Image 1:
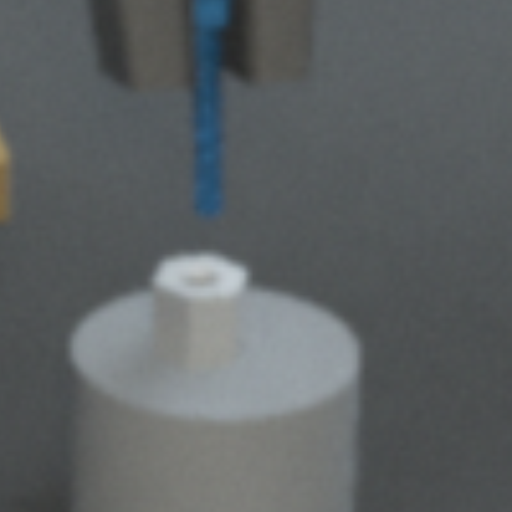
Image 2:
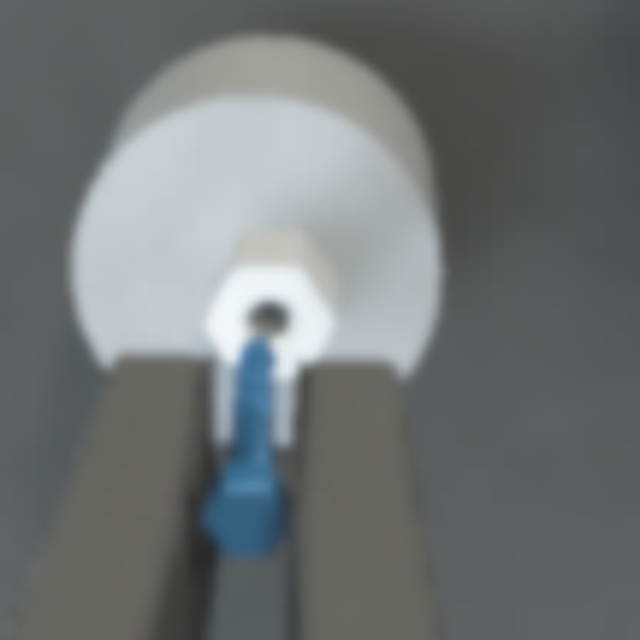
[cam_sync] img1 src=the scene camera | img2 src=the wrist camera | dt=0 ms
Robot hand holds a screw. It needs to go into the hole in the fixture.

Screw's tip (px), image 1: (209, 211)
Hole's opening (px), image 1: (200, 276)
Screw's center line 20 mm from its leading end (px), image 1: (206, 73)
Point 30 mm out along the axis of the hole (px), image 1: (205, 71)
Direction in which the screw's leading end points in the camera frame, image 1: [0.05, 0.92, 0.39]
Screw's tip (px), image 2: (256, 354)
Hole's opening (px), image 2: (270, 323)
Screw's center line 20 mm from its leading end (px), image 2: (251, 454)
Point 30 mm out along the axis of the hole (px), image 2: (249, 467)
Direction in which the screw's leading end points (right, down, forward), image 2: [0.00, -0.17, 0.98]
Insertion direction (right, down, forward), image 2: [0.05, -0.17, 0.98]
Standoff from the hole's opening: 10 mm
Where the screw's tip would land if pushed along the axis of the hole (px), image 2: (263, 311)
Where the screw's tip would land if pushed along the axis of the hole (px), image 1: (207, 280)
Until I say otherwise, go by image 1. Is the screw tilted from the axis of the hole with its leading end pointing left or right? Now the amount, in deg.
2° right
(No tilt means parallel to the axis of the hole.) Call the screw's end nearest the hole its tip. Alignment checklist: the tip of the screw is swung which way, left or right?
right
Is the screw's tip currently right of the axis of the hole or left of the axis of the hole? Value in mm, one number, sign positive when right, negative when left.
1
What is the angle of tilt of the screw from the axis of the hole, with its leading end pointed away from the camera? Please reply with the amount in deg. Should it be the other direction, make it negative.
1
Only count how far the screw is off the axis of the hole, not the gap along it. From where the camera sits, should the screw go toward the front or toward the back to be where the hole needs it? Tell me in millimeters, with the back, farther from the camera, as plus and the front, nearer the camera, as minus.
+1 mm
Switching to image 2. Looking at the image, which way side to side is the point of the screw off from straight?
Left
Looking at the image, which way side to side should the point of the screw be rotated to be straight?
Right
